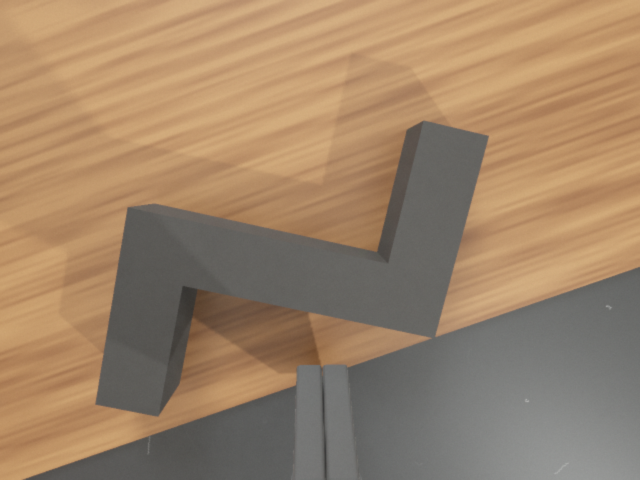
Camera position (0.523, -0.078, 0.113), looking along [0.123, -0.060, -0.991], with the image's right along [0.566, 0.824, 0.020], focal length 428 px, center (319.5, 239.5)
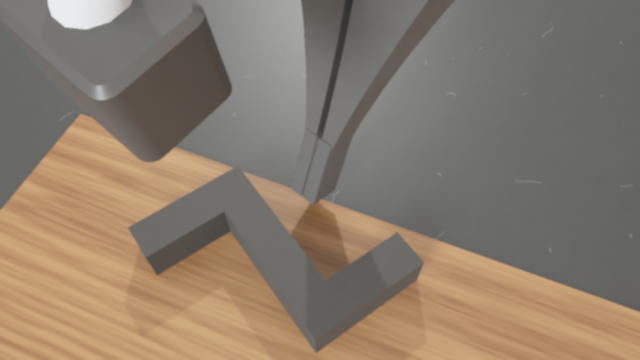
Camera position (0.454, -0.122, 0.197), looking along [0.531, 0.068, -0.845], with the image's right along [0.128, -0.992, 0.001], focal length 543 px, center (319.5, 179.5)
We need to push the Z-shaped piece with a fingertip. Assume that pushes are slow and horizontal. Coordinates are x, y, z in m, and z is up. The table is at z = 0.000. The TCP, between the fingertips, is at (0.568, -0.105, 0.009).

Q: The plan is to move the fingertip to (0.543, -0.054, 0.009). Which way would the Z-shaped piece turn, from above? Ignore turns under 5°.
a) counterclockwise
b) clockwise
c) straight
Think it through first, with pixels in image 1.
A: The push goes from (322, 385) to (438, 193).
In image 1, it goes mostly up.
The center of mass is at (287, 267).
The push's line passes right of the center of mass.
Pushing up, right of the center of mass, turns it counterclockwise.
Answer: a
